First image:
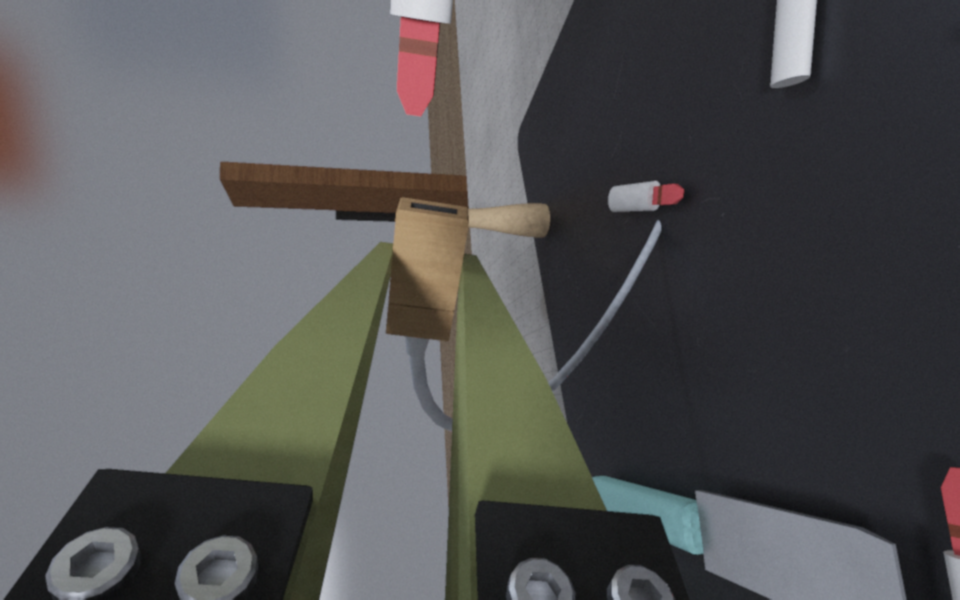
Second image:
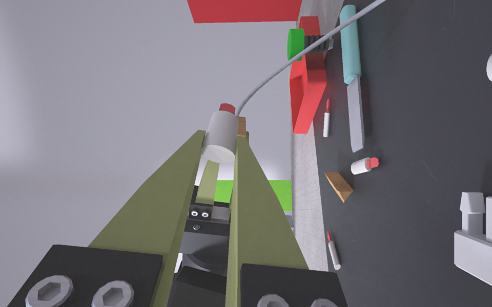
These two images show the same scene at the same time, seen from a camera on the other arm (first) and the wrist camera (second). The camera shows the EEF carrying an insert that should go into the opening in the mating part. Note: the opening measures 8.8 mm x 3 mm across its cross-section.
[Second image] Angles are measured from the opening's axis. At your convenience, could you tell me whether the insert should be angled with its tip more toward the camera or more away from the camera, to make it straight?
Toward

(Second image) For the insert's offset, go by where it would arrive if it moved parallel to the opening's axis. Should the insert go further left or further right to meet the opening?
right

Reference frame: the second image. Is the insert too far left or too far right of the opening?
left

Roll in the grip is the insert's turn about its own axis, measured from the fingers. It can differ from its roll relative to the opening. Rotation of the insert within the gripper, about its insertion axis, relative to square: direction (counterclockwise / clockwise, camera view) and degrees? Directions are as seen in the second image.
clockwise, 6°

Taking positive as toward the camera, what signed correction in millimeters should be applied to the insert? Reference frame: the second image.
-26 mm

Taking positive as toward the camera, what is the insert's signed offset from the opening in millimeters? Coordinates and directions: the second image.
+26 mm

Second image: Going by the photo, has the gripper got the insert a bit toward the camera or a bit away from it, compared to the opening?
A bit toward the camera, 26 mm.

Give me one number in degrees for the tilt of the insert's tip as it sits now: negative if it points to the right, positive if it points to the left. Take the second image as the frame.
-2°

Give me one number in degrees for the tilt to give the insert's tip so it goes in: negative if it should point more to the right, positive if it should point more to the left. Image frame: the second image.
+2°

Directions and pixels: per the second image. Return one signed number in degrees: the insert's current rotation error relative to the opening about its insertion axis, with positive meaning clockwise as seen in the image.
6
